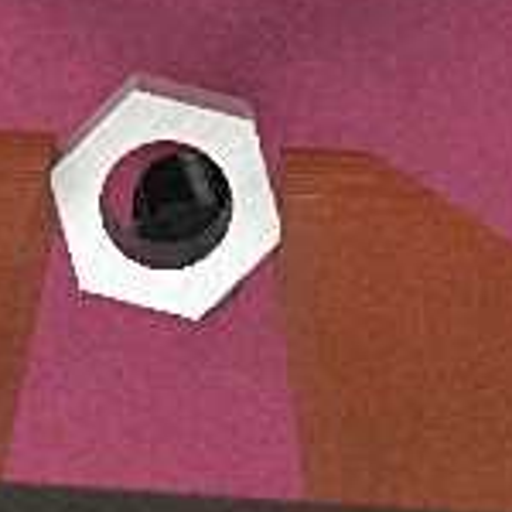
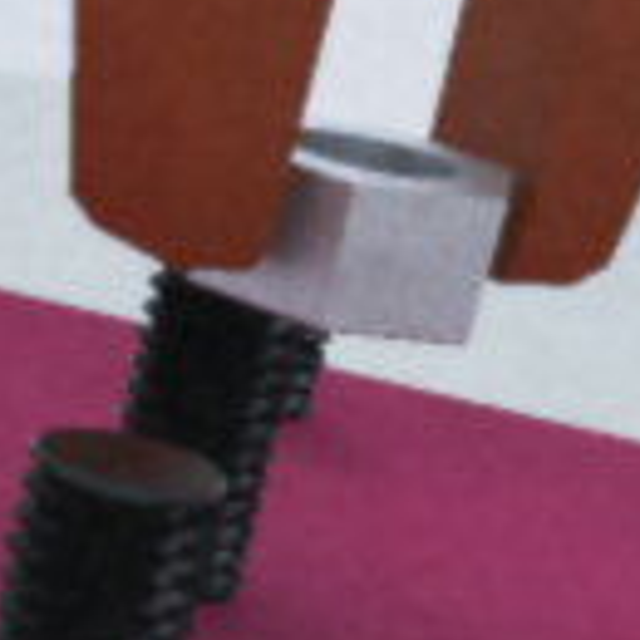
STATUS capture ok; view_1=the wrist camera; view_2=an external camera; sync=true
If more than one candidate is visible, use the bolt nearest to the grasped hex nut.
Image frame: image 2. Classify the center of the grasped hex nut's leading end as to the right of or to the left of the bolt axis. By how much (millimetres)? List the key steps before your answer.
Leading end at x=333, y=297, bolt at x=237, y=263
Gap along the axis ≈ 0.2 mm
Pushed straight on, it lands at x=332, y=300
Its miss has a component of 101.3 px to the right
Scale that way ≈ 17.47 px/mm
Offset = 101.3 / 17.47 = 5.8 mm
Answer: 5.8 mm right
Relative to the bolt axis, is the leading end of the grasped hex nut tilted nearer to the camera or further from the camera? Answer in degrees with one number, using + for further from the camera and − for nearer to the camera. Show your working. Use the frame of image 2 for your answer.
Leading end at x=333, y=297
10 mm back along its center line: x=376, y=127
If it were straight, that would be at x=376, y=127
The difference has a component of 0.0 px further from the camera
At about 3.25 px/mm, that's 0.0 / 3.25 = 0.0 mm
Its back end leans asin(0.0 / 10) = 0° that way
Answer: 0
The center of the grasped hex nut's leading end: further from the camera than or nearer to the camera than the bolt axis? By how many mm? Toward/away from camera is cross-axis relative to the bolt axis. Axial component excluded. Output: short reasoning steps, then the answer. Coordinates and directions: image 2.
Image 2: leading end at x=333, y=297, bolt at x=237, y=263
Image 1: leading end at x=166, y=180, bolt at x=187, y=261
Let g be the gap along the axis, d the offset away from image 2's camera, and s the offset to the right in image 2
s ≈ 5.8 mm
In image 2 it looks -0.7 mm out along the axis: 0.98 g + 0.22 d = -0.7
In image 1 it looks -1.6 mm across the axis (right is positive): -0.69 d - 0.73 s = -1.6
Solving: g = 0.1 mm, d = -3.8 mm
Answer: 3.8 mm nearer
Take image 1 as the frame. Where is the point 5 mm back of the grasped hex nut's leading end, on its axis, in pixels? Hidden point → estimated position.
x=166, y=195
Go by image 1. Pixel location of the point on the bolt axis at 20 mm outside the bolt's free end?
x=189, y=335
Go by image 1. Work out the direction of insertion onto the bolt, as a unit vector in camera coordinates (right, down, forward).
[0.05, -0.16, 0.99]
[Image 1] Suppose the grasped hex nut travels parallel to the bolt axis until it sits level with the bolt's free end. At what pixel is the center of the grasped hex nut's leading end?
x=166, y=180
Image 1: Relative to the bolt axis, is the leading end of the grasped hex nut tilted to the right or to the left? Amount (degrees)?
0 degrees
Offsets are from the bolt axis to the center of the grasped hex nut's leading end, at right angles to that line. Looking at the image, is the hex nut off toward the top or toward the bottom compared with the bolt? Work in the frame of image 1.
It's off toward the top of the image.
